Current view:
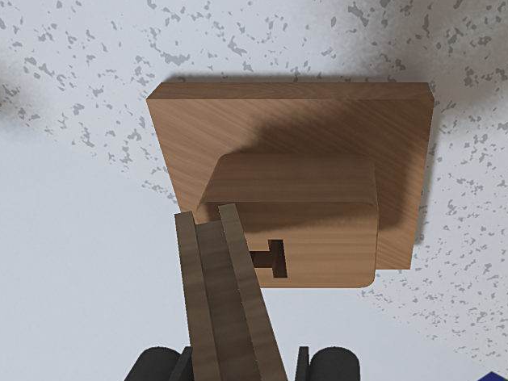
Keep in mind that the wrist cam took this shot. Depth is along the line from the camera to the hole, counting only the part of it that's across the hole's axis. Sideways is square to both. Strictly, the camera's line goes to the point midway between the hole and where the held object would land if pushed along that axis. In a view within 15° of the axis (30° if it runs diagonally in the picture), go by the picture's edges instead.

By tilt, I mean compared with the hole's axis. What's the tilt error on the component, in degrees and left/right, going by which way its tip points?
18° left

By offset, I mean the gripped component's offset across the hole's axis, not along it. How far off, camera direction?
13.6 mm too close to the camera.

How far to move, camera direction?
13.6 mm away from the camera.

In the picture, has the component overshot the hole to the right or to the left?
It has overshot to the left.

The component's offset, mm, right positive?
-17.8 mm

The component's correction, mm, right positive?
17.8 mm
